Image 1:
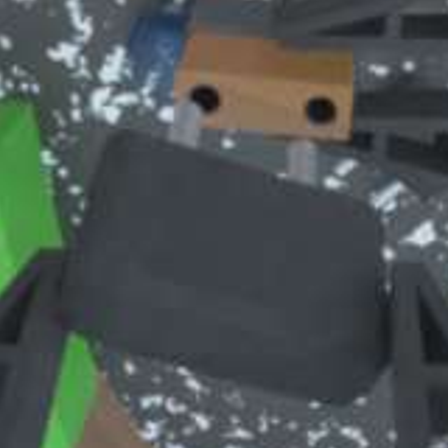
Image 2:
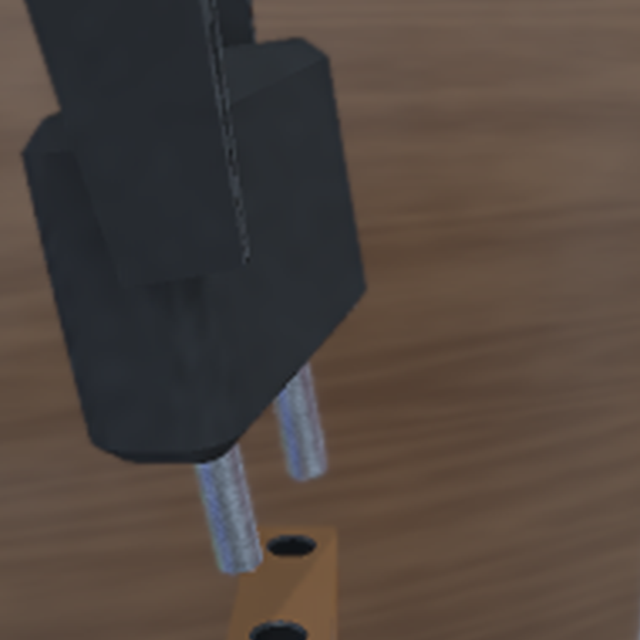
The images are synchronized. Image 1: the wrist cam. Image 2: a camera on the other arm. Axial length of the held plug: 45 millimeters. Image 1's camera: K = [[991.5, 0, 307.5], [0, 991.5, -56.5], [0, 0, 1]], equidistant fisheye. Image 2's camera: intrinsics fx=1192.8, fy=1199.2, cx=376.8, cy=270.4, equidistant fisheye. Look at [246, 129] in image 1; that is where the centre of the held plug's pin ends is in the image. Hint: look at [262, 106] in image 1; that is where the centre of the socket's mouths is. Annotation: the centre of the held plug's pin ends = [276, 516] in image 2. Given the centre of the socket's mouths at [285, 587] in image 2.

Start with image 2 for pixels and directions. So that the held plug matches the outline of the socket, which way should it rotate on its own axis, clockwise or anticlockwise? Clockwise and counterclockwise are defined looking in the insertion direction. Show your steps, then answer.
Across its leading end, its midline runs from [258, 516] to [295, 517]
Matched to the socket, that would run from [256, 519] to [297, 514]
So it's rolled about 17° clockwise
So: anticlockwise

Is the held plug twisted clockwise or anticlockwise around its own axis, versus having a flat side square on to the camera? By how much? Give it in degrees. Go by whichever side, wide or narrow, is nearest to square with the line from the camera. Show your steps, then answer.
Across its leading end, its midline runs from [258, 516] to [295, 517]
Square to the camera, that would run from [256, 521] to [296, 512]
So it's rolled about 27° clockwise
So: clockwise, 27 deg

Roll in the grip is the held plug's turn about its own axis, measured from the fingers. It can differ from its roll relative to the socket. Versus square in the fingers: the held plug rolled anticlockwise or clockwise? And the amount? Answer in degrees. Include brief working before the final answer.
Across its leading end, its midline runs from [258, 516] to [295, 517]
Square in the fingers, that would run from [256, 519] to [297, 513]
So it's rolled about 20° clockwise
So: clockwise, 20 deg

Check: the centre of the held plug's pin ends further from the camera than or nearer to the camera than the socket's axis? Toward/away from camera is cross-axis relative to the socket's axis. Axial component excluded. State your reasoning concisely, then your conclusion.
Image 2: leading end at [276, 516], socket at [285, 587]
Image 1: leading end at [246, 129], socket at [262, 106]
Let g be the gap along the axis, d the offset away from image 2's camera, and s the offset to the right in image 2
s ≈ -0.6 mm
In image 2 it looks 7.2 mm out along the axis: 0.87 g + 0.49 d = 7.2
In image 1 it looks -1.7 mm across the axis (right is positive): -0.98 d - 0.21 s = -1.7
Solving: g = 7.2 mm, d = 1.9 mm
So: further

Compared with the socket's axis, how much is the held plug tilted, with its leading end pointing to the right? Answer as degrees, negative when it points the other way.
9

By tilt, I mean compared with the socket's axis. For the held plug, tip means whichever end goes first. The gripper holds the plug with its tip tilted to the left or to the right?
The tip is tilted to the right.
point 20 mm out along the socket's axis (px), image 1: [249, 167]
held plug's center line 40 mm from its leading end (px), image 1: [226, 320]
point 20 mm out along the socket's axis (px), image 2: [279, 405]
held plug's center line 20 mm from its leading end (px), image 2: [238, 334]
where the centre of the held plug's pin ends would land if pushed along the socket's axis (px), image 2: [279, 579]
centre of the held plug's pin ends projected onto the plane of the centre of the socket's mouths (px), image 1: [250, 109]

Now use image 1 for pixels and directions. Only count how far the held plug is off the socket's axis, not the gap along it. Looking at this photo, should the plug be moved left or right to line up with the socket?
It should be moved right.

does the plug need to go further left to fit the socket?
no
